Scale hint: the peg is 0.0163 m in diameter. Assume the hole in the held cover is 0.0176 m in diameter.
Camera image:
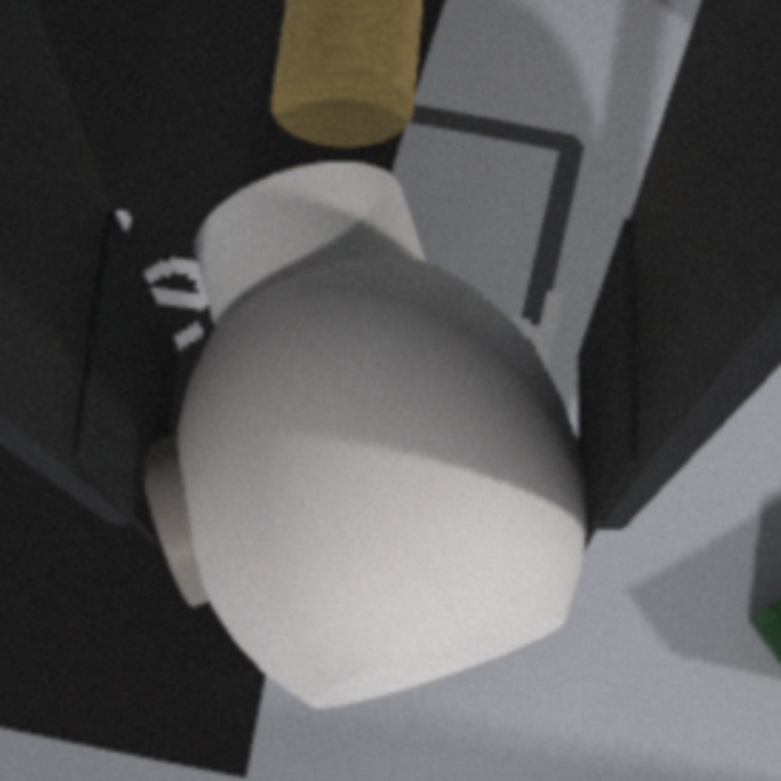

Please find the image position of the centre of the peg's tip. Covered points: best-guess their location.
(342, 109)
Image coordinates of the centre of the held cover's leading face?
(298, 222)
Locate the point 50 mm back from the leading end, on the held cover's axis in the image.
(430, 642)
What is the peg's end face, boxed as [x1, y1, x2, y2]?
[271, 68, 412, 146]
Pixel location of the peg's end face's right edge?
(412, 115)
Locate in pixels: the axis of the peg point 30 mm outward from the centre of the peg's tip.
(320, 342)
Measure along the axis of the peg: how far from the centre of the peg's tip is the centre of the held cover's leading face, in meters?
0.0142 m
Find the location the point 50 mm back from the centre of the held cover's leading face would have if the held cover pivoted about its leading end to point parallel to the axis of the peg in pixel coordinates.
(269, 666)
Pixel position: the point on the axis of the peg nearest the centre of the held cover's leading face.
(331, 213)
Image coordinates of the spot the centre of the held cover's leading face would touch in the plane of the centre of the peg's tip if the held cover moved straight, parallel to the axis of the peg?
(310, 119)
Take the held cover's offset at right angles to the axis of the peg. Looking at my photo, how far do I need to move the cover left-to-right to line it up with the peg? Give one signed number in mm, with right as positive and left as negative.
+3.6 mm
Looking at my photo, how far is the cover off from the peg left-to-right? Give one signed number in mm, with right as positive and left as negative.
-3.6 mm
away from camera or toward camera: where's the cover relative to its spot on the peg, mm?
away from camera, 2.5 mm
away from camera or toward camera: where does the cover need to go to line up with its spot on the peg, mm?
toward camera, 2.5 mm
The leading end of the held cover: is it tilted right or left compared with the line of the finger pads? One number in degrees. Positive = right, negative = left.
-19
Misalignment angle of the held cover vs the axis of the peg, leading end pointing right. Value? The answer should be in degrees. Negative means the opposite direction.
-19
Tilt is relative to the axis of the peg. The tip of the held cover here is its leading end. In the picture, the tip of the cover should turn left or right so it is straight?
right
